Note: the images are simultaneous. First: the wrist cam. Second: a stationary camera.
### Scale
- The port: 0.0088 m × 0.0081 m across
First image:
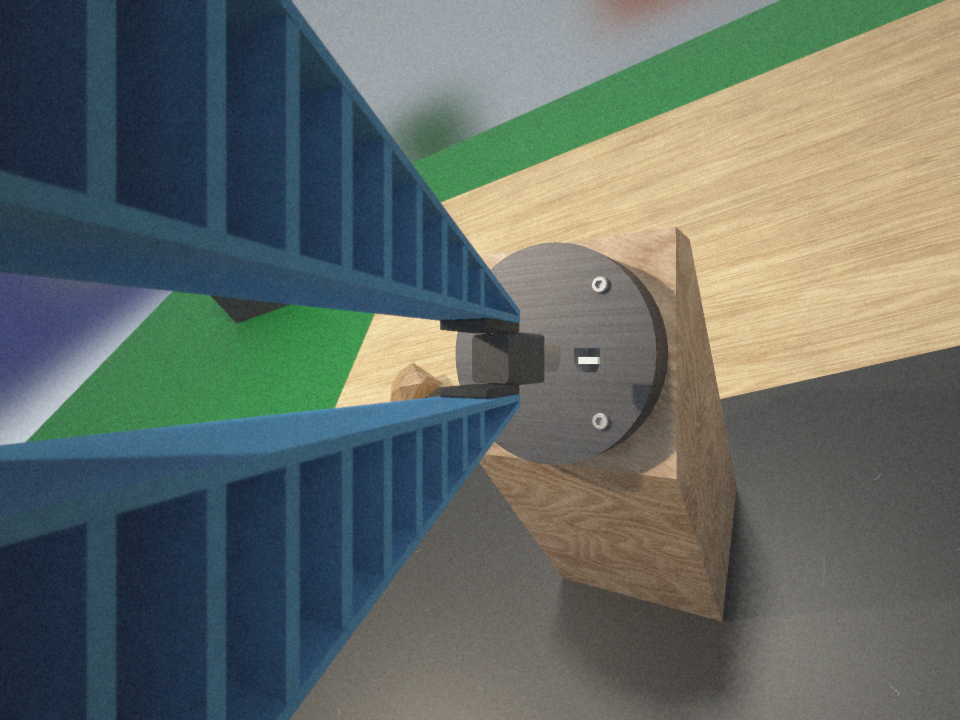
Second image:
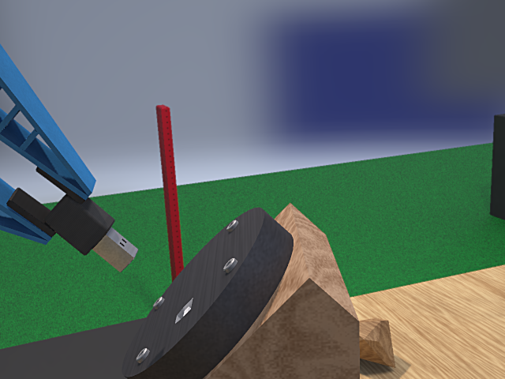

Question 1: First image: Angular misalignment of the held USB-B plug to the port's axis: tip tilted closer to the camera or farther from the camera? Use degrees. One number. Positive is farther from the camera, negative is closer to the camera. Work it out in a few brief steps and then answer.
Tip at (547, 358)
20 mm back along its center line: (510, 358)
If it were straight, that would be at (510, 358)
The difference has a component of 0.0 px closer to the camera
At about 3.47 px/mm, that's 0.0 / 3.47 = 0.0 mm
Its tail end leans asin(0.0 / 20) = 0° that way
Final answer: 0

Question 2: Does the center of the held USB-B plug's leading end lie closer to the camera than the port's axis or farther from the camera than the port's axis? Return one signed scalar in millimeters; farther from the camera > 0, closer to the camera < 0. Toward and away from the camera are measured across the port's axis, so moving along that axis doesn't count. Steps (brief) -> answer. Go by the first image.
The first image: tip at (547, 358), port at (587, 360)
The second image: tip at (129, 261), port at (183, 311)
Let g be the gap along the axis, d the offset away from the first image's camera, and s the offset downward in the first image
s ≈ -0.6 mm
In the first image it looks 10.8 mm out along the axis: 0.38 g + 0.92 d = 10.8
In the second image it looks 23.9 mm out along the axis: 0.98 g + 0.2 d + 0.08 s = 23.9
Solving: g = 24.1 mm, d = 1.8 mm
Final answer: 1.8

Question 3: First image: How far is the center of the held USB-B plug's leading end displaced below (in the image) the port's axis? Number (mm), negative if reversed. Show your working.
Tip at (547, 358), port at (587, 360)
Gap along the axis ≈ 24.2 mm
Pushed straight in, it lands at (582, 358)
Its miss has a component of 1.8 px up in the image
Scale that way ≈ 3.12 px/mm
Offset = 1.8 / 3.12 = 0.6 mm
Final answer: -0.6
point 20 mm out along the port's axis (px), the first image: (559, 360)
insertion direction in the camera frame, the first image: [0.57, 0.00, 0.82]
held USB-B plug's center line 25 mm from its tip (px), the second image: (69, 211)
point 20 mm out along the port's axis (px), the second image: (137, 273)
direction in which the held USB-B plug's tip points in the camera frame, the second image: [0.73, 0.65, 0.19]
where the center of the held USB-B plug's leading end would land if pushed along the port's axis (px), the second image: (185, 307)

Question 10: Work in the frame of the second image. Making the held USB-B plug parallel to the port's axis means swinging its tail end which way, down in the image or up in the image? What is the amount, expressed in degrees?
0°
